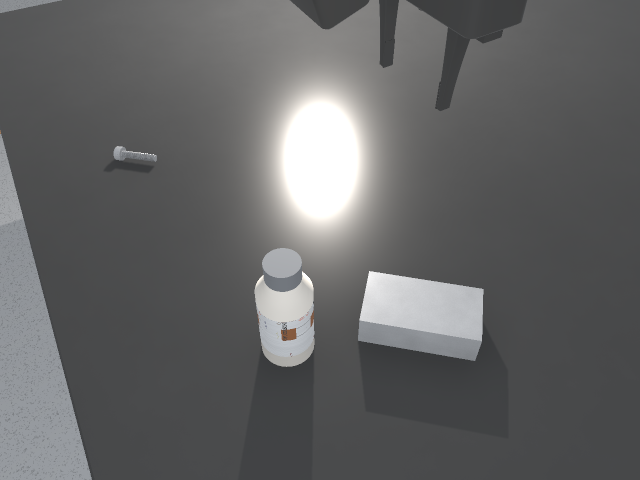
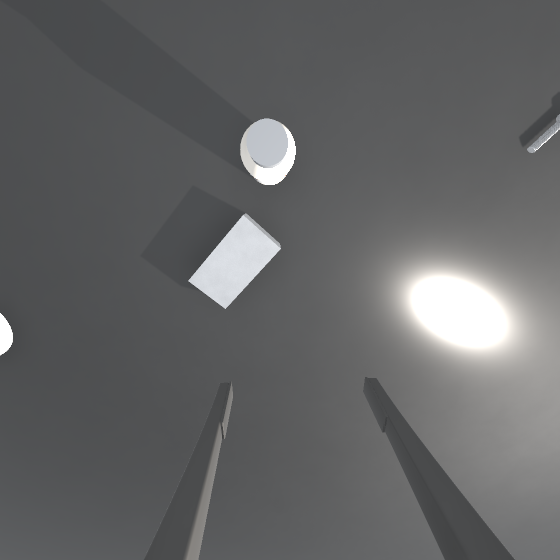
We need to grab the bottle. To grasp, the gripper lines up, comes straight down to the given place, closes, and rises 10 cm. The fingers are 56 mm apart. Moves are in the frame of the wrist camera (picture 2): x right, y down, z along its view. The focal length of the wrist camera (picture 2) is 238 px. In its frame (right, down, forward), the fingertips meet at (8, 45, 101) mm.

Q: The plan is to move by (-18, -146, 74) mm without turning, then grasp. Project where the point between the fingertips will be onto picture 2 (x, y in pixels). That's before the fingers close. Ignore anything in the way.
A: (266, 142)

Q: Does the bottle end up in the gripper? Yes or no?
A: Yes

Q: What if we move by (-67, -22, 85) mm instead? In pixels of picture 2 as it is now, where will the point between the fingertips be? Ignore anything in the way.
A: (204, 309)

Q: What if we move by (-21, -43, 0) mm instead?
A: (248, 284)

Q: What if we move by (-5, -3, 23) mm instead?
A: (285, 360)

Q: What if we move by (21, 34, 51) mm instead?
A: (326, 403)
